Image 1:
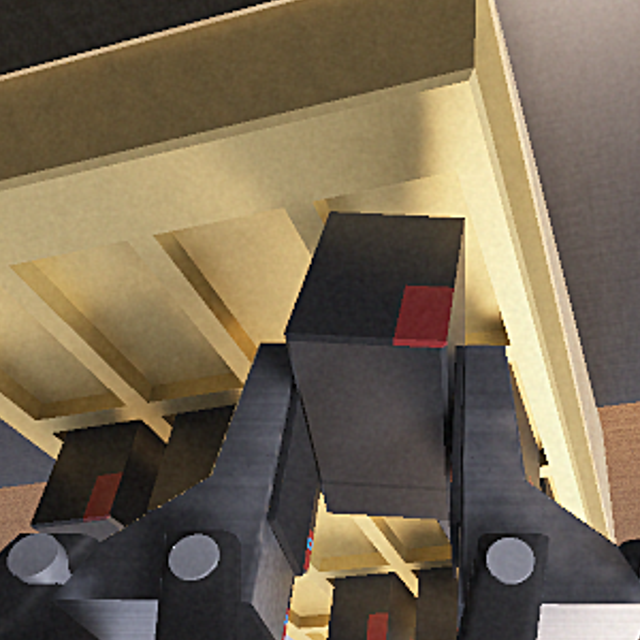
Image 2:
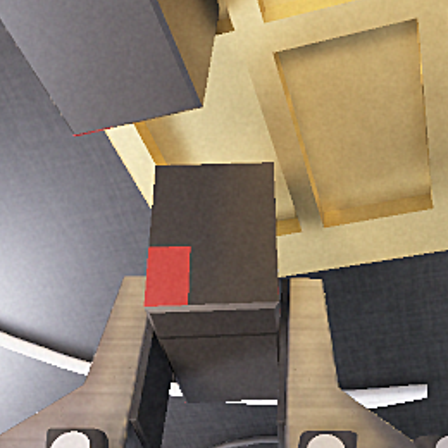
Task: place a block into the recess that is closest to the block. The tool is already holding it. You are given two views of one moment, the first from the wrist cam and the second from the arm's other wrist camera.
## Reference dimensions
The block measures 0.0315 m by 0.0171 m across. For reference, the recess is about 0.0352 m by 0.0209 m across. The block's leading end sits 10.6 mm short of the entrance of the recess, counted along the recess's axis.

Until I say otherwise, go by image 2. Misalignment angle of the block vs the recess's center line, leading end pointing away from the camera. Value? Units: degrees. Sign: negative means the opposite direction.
-6.7
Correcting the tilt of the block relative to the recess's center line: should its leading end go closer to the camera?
no
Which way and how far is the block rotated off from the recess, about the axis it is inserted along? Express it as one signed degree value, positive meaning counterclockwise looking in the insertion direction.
-14.4°
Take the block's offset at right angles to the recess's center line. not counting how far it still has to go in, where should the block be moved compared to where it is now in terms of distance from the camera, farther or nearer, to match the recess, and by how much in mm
nearer, 4 mm
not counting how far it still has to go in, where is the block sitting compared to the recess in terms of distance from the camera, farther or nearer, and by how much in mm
farther, 4 mm
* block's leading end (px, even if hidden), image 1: (405, 311)
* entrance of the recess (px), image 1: (422, 280)
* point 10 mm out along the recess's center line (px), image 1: (418, 328)
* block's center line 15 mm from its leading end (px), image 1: (390, 383)
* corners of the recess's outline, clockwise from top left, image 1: (311, 201), (456, 171), (511, 344), (396, 363)
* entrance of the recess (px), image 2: (219, 169)
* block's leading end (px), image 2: (226, 230)
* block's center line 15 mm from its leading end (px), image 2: (225, 305)
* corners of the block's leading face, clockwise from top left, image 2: (160, 165), (269, 162), (275, 279), (192, 282)
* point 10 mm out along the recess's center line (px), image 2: (214, 209)
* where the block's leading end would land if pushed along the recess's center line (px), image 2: (230, 188)
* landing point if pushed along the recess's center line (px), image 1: (410, 260)
